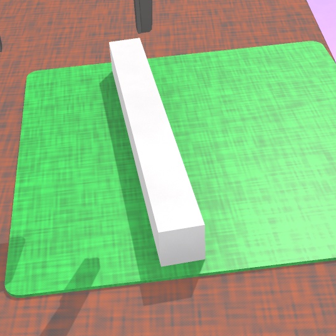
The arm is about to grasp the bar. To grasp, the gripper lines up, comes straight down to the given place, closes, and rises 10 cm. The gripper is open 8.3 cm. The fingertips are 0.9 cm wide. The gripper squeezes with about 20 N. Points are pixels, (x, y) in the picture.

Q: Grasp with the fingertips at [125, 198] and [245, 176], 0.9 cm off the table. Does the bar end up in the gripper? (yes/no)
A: yes
